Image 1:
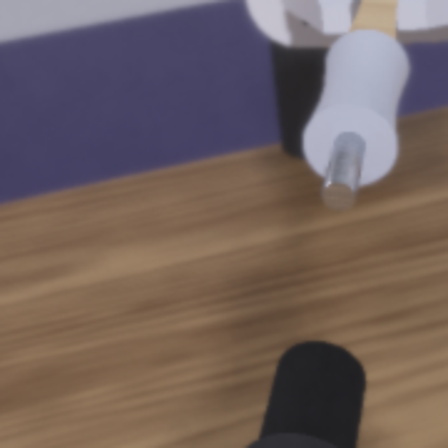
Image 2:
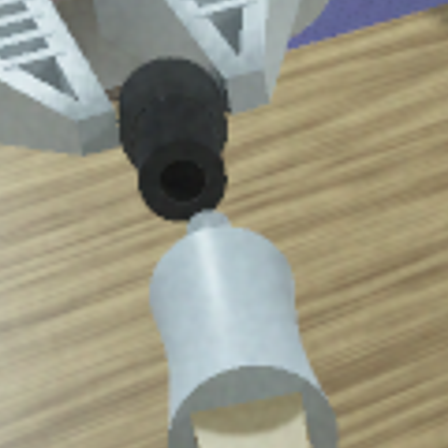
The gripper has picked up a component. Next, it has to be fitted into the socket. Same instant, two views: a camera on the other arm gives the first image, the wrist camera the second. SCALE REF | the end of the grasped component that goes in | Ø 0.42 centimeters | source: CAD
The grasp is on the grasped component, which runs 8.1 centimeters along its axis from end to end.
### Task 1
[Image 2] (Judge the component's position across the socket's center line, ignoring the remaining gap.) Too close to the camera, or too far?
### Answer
Too close.
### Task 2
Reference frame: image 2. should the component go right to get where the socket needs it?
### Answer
no
